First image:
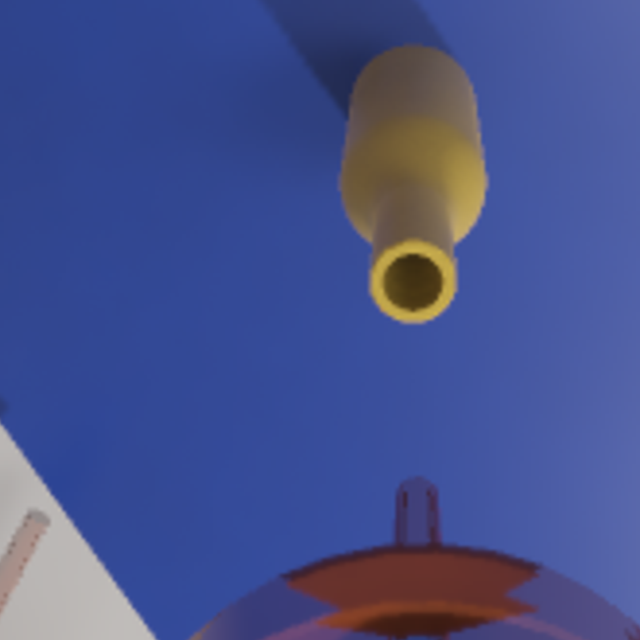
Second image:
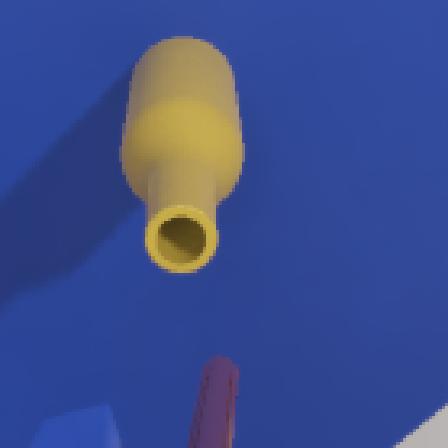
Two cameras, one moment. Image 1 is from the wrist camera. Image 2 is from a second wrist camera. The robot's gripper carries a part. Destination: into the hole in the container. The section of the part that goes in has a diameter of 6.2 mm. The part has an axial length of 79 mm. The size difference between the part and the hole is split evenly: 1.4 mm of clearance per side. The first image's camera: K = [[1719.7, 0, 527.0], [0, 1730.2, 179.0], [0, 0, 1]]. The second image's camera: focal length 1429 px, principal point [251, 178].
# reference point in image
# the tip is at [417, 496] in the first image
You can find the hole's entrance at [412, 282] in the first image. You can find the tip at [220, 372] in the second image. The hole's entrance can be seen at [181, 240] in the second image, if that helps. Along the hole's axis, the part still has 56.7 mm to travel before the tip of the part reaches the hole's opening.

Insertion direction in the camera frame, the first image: [-0.06, -0.28, 0.96]
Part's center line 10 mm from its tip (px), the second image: [215, 406]
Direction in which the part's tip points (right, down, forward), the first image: [-0.06, -0.20, 0.98]

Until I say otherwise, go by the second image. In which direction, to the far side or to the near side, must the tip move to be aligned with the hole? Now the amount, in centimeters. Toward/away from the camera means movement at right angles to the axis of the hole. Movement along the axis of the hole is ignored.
0.17 cm to the far side
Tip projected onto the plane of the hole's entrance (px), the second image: [213, 230]
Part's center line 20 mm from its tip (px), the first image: [417, 568]
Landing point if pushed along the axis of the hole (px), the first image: [416, 320]
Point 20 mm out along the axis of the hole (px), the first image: [412, 332]
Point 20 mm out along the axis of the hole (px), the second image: [180, 283]
